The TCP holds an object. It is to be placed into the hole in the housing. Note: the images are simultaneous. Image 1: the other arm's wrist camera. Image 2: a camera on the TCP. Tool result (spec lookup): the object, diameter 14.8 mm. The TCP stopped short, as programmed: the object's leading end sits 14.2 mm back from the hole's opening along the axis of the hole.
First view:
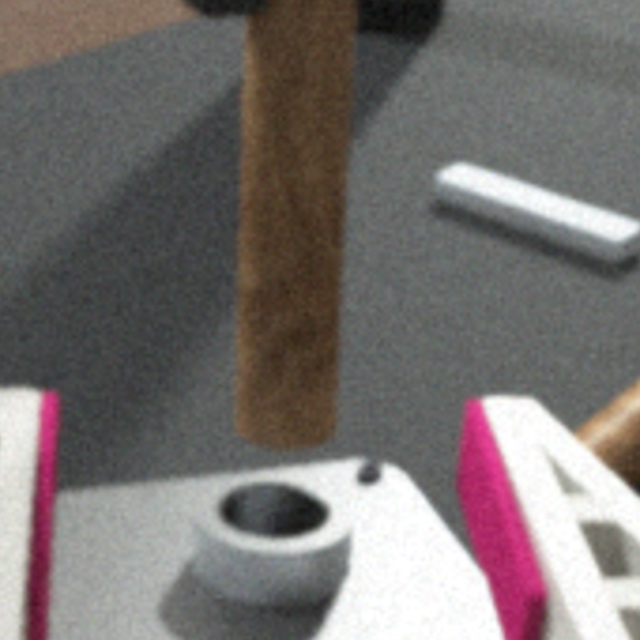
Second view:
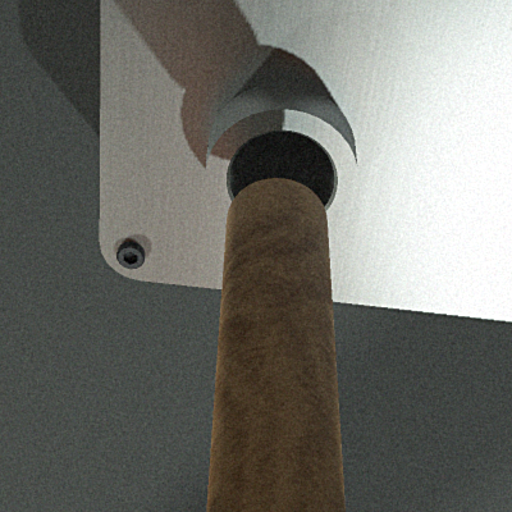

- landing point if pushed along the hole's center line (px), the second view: (277, 174)
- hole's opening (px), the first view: (274, 509)
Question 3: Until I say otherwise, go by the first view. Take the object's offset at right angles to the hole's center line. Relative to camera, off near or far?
Near
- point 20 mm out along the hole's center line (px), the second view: (282, 253)
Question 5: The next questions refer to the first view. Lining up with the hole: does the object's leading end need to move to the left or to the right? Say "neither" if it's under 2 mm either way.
neither
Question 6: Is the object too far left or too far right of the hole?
right
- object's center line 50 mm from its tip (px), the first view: (297, 99)
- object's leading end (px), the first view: (285, 427)
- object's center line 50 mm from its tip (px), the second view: (276, 464)
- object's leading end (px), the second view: (277, 223)
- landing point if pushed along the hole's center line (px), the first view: (282, 512)
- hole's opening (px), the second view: (282, 182)
